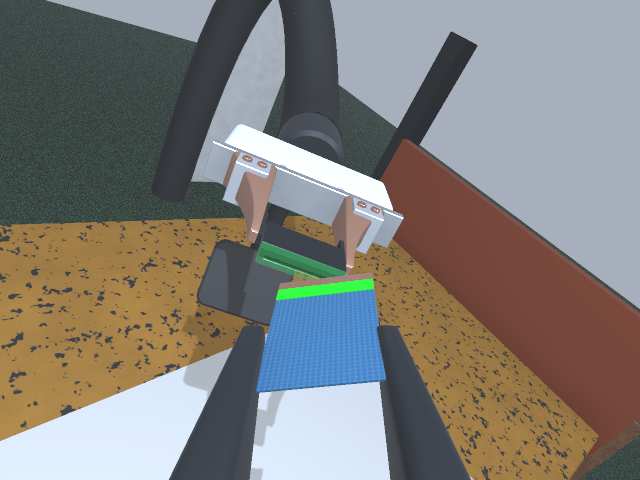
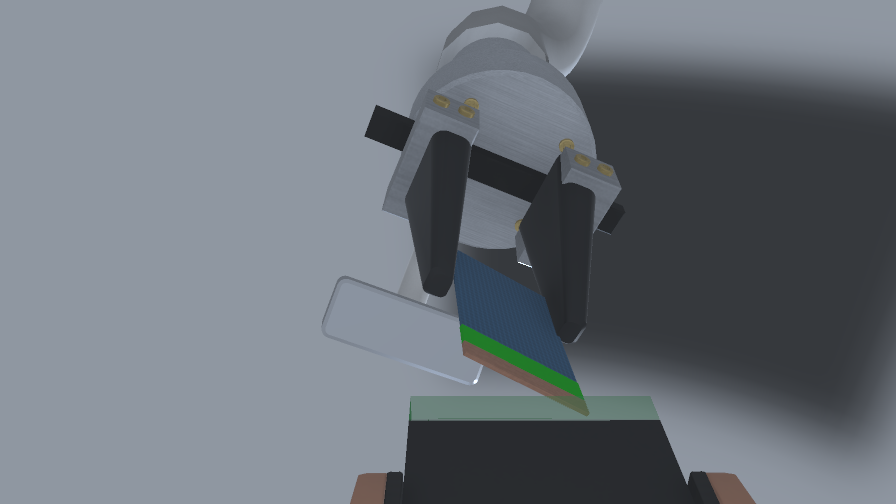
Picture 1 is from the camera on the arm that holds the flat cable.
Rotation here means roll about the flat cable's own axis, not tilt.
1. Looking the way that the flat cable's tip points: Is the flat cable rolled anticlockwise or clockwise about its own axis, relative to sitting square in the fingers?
Anticlockwise

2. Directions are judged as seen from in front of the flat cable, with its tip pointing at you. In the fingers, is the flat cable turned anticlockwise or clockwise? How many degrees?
Clockwise, 9 degrees

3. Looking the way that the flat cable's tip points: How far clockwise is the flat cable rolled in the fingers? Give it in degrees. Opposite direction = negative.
-9

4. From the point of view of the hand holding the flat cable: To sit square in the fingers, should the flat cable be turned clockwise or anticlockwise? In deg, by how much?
Clockwise, 9 degrees
